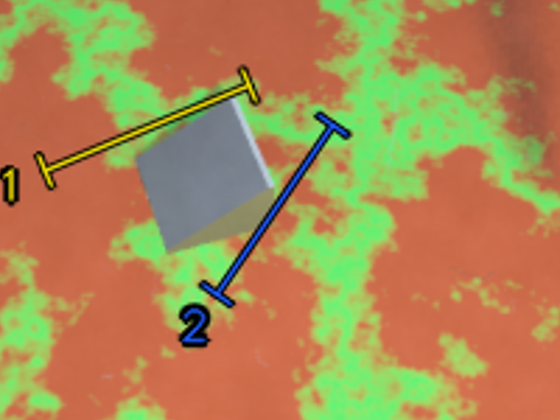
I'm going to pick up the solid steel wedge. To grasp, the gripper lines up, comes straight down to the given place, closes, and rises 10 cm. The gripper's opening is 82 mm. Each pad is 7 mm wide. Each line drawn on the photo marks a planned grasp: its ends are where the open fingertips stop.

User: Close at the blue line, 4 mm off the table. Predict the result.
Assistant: It slips out as the fingers close.
